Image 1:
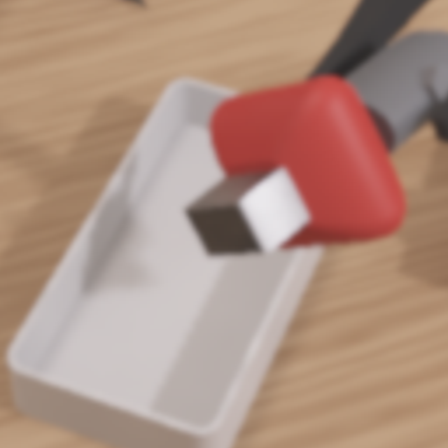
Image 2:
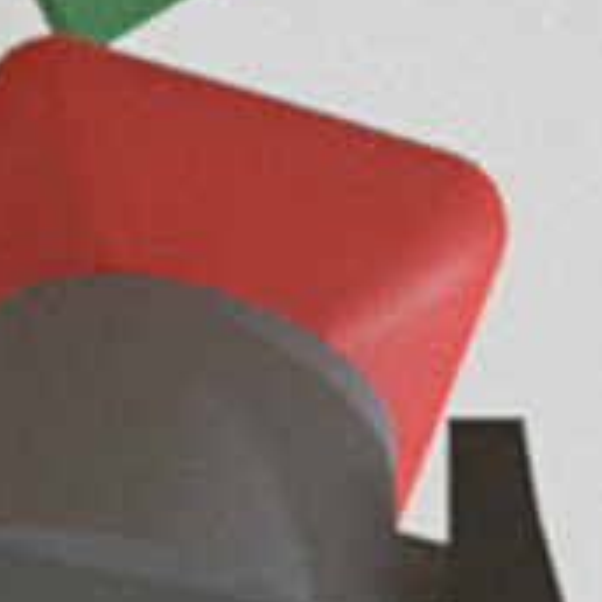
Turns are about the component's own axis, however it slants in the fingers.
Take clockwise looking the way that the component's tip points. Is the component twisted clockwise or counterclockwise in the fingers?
clockwise
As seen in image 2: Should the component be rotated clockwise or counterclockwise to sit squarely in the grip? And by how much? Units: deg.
counterclockwise, 19°
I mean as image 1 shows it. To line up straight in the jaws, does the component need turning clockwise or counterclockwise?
clockwise
